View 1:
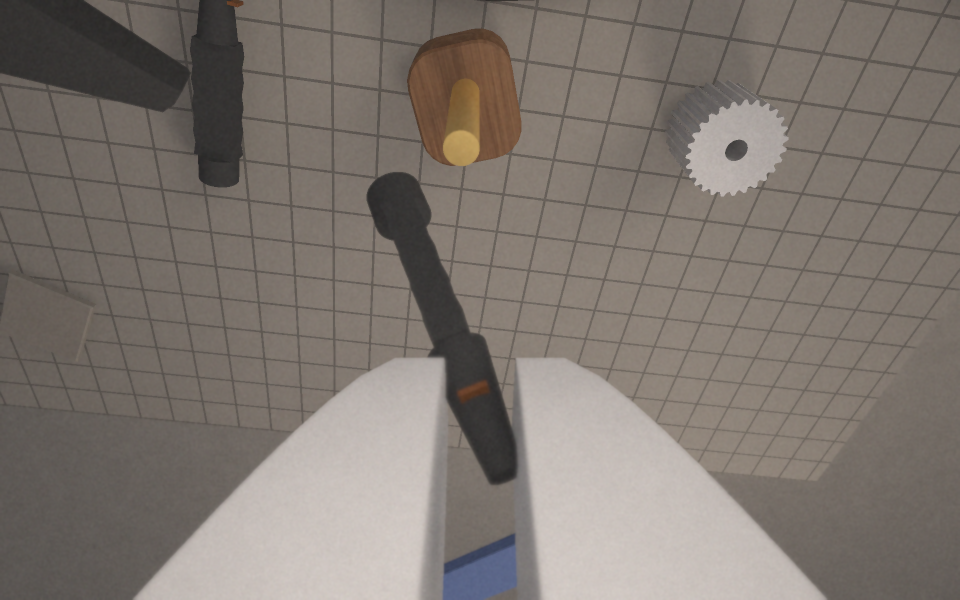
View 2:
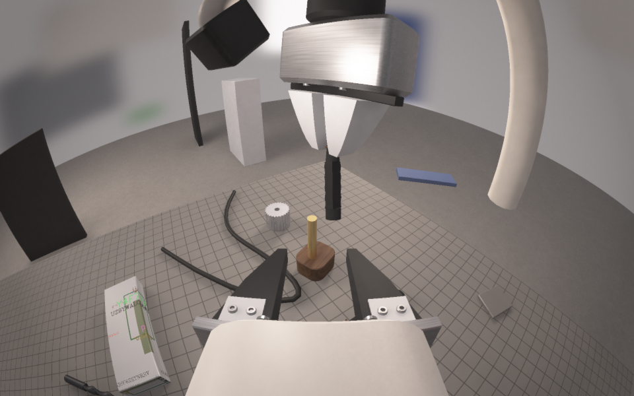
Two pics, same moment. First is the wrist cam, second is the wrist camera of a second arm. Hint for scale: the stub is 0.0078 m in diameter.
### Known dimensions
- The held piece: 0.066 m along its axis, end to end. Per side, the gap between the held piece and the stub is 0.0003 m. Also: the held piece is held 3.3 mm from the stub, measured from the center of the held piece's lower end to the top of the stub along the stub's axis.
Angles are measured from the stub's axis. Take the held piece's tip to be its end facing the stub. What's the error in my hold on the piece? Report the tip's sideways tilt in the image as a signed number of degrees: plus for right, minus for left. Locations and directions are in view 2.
2°

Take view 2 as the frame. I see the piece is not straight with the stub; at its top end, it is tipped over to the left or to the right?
It is tipped to the left.

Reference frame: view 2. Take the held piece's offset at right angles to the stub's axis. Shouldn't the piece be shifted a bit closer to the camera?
No

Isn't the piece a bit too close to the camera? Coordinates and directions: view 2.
Yes

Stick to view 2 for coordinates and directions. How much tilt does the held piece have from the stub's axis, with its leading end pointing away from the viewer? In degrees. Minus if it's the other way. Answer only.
-26

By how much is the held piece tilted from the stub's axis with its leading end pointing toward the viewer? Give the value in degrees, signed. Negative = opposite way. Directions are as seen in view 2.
26
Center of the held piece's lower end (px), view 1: [393, 193]
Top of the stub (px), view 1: [461, 148]
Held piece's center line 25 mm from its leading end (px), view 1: [426, 276]
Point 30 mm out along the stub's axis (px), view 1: [456, 210]
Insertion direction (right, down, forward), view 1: [0.00, -0.57, 0.82]
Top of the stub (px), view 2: [311, 218]
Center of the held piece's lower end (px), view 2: [333, 218]
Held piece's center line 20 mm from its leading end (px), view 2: [333, 192]
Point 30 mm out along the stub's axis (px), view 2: [311, 185]
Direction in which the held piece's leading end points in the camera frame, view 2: [0.02, 0.99, 0.12]
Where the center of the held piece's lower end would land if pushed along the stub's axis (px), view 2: [333, 222]
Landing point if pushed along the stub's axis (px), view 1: [395, 187]

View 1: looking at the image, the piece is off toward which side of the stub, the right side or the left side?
the left side

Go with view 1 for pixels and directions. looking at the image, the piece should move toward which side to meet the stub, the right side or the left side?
the right side
